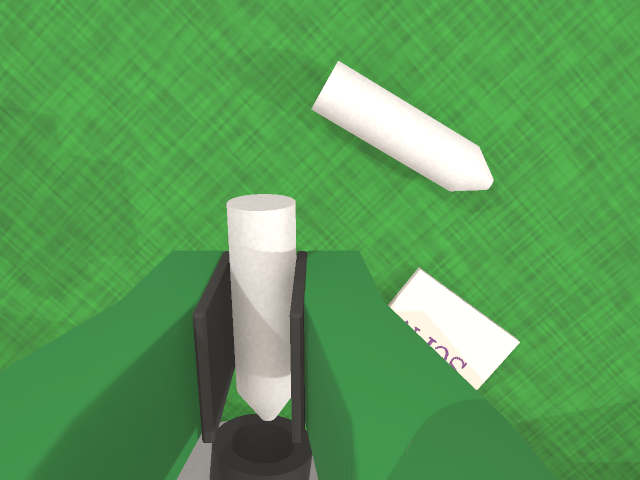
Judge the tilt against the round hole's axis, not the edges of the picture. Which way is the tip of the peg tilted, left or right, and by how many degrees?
Right, 6.5 degrees
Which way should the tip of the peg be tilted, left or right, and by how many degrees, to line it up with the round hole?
Left, 6.5 degrees
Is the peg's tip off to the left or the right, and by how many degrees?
The right, 6.5°
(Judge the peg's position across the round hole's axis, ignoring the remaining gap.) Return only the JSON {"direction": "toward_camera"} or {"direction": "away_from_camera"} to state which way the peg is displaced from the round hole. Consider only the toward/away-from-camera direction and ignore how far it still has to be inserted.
{"direction": "toward_camera"}
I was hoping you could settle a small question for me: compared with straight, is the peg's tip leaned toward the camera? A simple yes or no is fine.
No
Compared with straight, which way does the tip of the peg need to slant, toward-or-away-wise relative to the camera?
Toward the camera
